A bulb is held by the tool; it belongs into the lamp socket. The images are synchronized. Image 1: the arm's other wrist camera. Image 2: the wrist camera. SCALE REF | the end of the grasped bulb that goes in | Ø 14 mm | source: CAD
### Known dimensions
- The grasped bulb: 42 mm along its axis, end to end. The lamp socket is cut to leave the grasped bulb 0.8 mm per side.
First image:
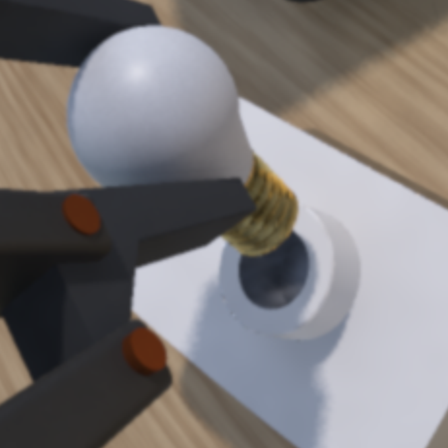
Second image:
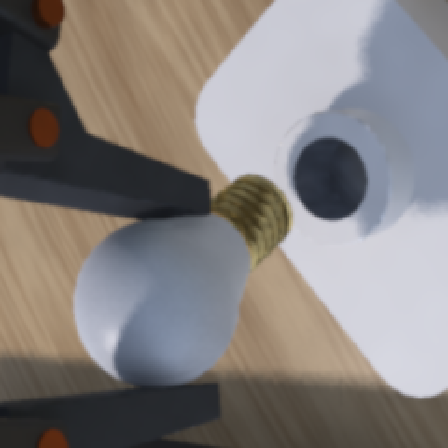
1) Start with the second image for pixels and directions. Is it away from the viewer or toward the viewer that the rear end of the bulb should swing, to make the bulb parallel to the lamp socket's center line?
toward
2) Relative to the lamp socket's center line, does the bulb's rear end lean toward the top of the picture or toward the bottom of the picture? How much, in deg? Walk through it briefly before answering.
Leading end at (262, 207)
30 mm back along its center line: (155, 304)
If it were straight, that would be at (147, 238)
The difference has a component of 67.5 px toward the bottom of the picture
At about 6.78 px/mm, that's 67.5 / 6.78 = 10.0 mm
Its rear end leans asin(10.0 / 30) = 19° that way, so its leading end points toward the top of the picture
Final answer: down, 19 degrees
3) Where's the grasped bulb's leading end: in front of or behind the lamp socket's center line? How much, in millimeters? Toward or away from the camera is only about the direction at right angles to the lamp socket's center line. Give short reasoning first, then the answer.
The second image: leading end at (262, 207), lamp socket at (329, 179)
The first image: leading end at (266, 221), lamp socket at (272, 267)
Let g be the gap along the axis, d the offset away from the second image's camera, and s the offset downward in the second image
s ≈ 2.1 mm
In the second image it looks 12.6 mm out along the axis: 0.5 g + 0.87 d - 0.01 s = 12.6
In the first image it looks 2.8 mm out along the axis: 0.57 g - 0.59 d + 0.57 s = 2.8
Solving: g = 11.2 mm, d = 8.1 mm
Final answer: behind, 8.1 mm
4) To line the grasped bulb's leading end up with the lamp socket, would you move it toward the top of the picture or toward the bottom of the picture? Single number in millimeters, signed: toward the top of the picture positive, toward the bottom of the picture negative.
2.1
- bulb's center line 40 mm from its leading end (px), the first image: (107, 70)
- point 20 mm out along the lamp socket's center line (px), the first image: (204, 249)
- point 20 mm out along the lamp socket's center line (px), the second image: (268, 193)
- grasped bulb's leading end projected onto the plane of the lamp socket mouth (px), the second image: (295, 198)
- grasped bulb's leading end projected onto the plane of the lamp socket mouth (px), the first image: (301, 233)
